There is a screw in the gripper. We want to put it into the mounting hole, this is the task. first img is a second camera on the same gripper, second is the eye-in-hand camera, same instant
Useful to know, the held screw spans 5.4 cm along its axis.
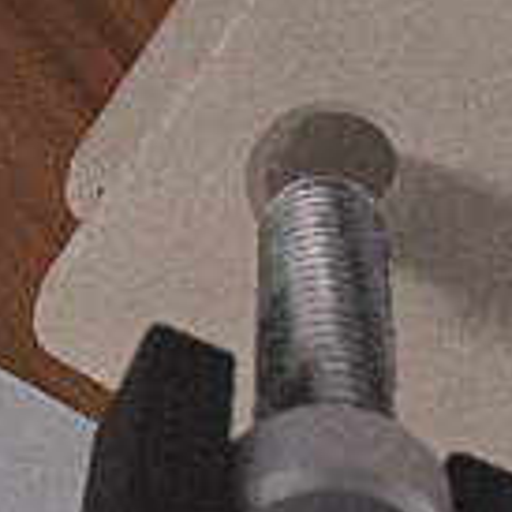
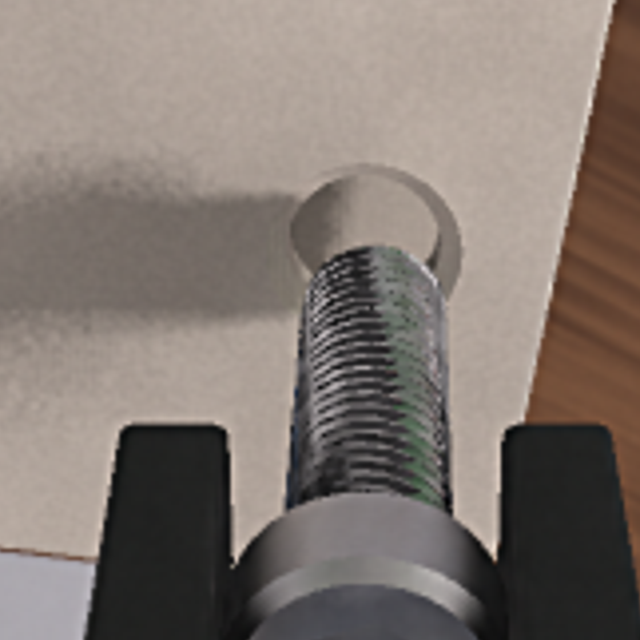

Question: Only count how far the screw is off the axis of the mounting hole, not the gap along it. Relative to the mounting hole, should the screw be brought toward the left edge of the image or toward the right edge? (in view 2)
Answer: It should be brought toward the left edge.
